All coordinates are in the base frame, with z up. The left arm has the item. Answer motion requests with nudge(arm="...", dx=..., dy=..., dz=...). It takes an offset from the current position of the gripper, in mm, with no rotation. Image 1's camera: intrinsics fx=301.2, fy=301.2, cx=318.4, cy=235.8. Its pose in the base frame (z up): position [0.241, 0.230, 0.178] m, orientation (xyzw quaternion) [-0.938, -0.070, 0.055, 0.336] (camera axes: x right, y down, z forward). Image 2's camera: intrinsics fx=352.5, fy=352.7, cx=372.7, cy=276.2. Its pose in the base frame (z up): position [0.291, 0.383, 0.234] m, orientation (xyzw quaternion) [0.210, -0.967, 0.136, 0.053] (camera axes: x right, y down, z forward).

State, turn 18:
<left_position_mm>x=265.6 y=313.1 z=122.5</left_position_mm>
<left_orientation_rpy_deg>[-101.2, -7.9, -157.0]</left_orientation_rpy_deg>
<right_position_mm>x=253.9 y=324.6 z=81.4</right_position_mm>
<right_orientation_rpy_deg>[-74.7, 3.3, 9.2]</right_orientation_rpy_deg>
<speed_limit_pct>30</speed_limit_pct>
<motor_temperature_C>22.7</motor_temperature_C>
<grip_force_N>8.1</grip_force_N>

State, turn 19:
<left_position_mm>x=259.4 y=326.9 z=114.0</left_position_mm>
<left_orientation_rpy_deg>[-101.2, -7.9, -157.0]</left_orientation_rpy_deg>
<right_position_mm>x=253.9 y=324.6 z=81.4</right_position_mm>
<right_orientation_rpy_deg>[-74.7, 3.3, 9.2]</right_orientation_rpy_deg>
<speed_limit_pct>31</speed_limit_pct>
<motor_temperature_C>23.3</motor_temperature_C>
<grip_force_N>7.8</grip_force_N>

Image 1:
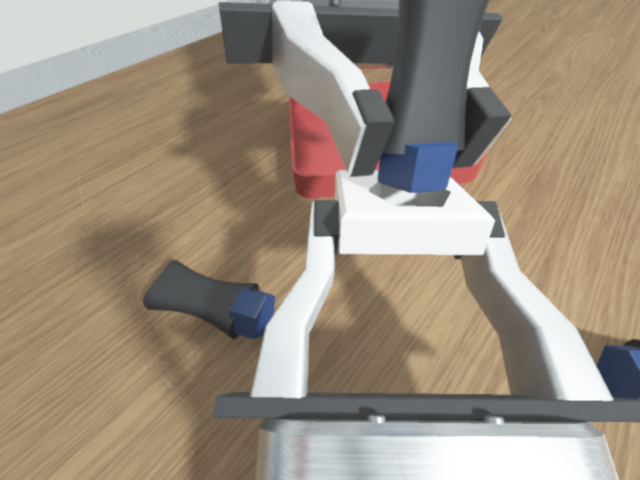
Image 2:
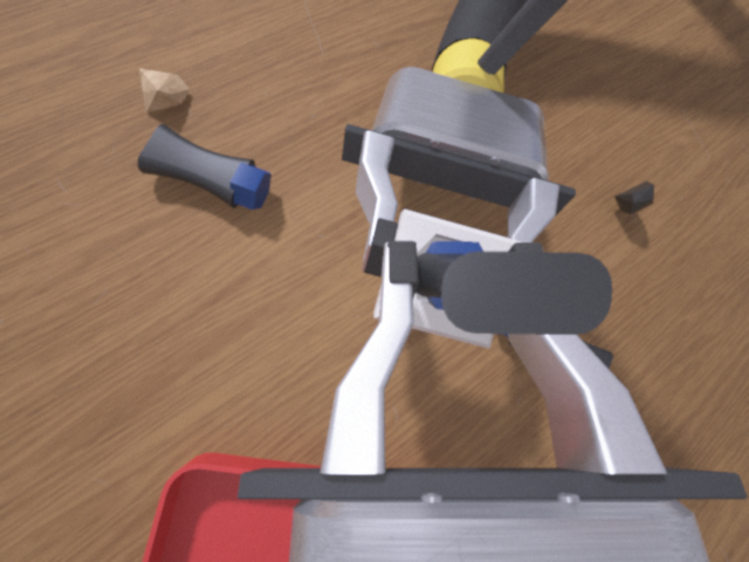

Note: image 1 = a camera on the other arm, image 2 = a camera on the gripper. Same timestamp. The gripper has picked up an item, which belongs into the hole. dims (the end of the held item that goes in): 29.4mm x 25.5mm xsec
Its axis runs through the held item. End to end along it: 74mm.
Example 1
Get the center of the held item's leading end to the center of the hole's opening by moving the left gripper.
nudge(arm="left", dx=-0.1, dy=-1.8, dz=-4.2)
